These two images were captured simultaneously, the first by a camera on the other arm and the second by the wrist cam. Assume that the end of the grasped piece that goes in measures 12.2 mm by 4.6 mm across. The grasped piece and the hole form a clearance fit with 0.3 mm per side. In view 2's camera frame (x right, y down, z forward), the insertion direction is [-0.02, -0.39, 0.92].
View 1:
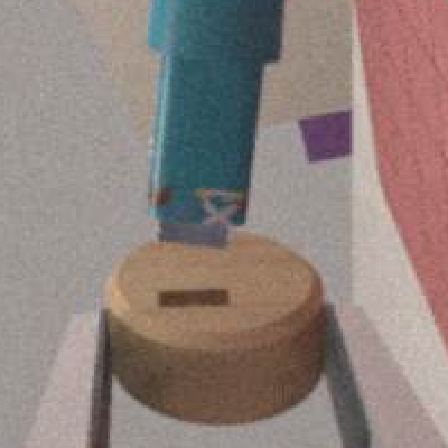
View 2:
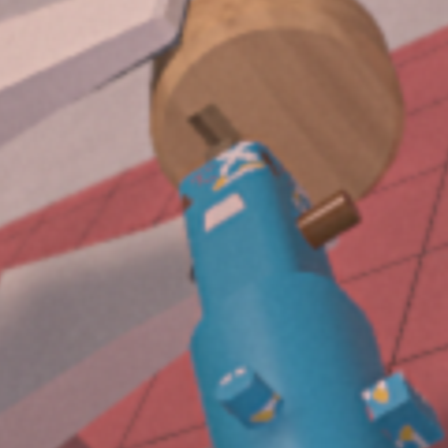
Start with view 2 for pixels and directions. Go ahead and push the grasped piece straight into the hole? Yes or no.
No. Swing the grasped piece's rear end 6° to the left and 6° toward the viewer, pivoting on its leading end. Shift the grasped piece 0.18 cm to the left and 0.10 cm away from the viewer. Then slide it straight in.
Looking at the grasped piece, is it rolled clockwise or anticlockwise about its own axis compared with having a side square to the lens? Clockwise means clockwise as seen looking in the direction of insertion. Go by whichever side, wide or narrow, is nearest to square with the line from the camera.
Anticlockwise
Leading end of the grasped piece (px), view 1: (191, 239)
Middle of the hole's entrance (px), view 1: (193, 297)
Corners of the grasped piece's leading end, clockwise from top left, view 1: (159, 230), (222, 237), (224, 249), (159, 241)
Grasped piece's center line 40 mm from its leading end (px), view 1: (215, 21)
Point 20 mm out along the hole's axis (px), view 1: (189, 193)
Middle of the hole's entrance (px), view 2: (223, 138)
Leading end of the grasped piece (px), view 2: (237, 168)
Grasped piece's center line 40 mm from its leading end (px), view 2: (290, 372)
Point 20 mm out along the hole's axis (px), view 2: (229, 214)
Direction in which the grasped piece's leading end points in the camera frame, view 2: [-0.14, -0.47, 0.87]
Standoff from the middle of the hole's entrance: 1.01 cm
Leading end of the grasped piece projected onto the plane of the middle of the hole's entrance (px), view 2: (234, 132)
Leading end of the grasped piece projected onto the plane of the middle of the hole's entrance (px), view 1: (193, 291)
